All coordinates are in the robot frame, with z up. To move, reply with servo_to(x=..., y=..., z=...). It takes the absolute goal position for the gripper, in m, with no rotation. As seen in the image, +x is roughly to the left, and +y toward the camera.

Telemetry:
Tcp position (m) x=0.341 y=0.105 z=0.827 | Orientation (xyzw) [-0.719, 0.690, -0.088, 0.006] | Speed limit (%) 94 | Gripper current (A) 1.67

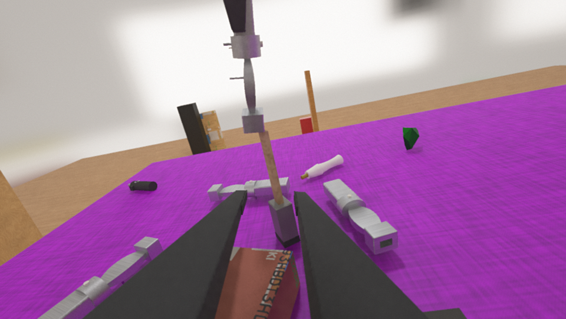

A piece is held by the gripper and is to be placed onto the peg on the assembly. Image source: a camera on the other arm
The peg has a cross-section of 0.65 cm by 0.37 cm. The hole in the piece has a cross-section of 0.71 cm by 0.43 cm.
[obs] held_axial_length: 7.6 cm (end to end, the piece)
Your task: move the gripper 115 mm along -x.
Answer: servo_to(x=0.226, y=0.105, z=0.827)
